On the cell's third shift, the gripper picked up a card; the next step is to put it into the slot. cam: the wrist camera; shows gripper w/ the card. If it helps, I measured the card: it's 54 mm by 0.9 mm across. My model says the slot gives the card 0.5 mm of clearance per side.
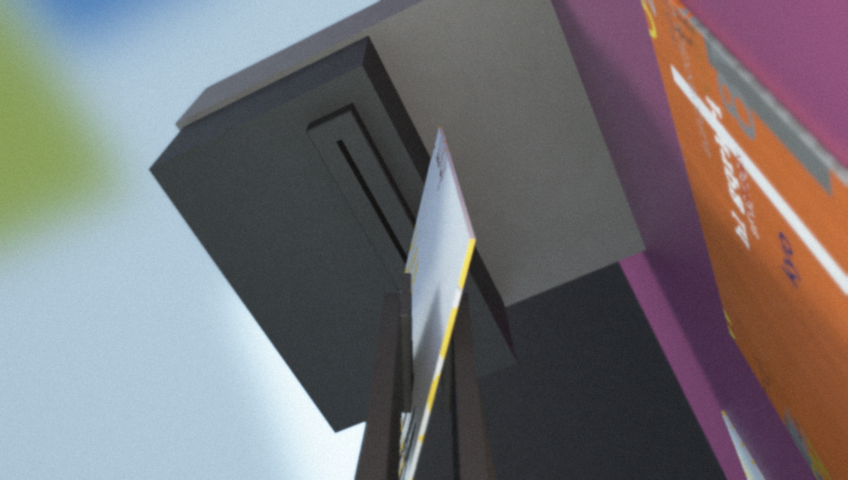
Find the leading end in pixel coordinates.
[417, 223]
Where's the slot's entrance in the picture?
[384, 221]
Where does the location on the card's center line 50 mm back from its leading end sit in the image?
[424, 300]
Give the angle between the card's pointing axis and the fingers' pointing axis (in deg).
9°
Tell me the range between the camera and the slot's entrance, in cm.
21.5 cm
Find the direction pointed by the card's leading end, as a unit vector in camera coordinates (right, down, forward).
[-0.04, -0.34, 0.94]
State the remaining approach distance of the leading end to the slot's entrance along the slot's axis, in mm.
13 mm
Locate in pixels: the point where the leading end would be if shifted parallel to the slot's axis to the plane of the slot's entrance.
[417, 202]
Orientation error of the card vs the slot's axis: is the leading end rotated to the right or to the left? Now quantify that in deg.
Left, 1°
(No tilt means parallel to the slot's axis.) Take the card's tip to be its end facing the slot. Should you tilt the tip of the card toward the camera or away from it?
toward
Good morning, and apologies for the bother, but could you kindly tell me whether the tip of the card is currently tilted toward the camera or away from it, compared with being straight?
Away
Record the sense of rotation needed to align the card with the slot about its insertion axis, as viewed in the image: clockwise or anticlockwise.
anticlockwise
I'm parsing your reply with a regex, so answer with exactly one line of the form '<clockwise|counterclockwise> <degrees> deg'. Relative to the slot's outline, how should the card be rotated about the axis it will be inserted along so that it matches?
counterclockwise 38 deg
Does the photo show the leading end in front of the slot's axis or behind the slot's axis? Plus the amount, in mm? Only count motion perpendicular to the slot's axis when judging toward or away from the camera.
In front, 6 mm
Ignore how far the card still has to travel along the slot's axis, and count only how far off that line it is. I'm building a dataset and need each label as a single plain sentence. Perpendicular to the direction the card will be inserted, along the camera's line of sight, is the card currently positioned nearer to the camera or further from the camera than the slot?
It is positioned nearer to the camera.
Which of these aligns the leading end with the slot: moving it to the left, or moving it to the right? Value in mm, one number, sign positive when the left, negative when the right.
+9
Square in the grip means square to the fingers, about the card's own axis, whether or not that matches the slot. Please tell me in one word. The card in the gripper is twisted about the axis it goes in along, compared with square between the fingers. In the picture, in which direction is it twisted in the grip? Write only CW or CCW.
CW
